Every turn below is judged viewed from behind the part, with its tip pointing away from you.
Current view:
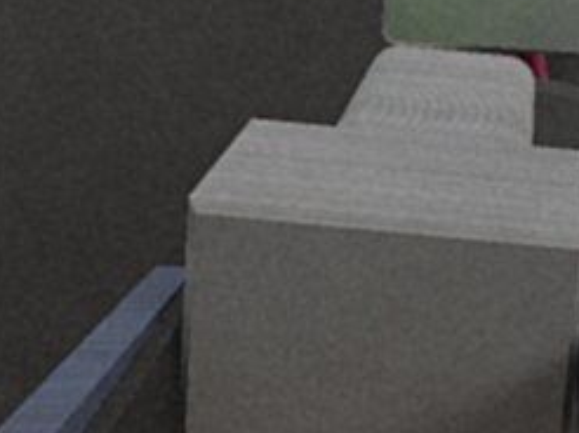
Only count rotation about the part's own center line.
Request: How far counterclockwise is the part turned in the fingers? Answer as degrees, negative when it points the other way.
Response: -5.5

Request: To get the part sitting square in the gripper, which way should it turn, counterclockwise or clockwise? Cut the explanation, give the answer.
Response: counterclockwise

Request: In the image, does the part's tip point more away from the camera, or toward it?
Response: away
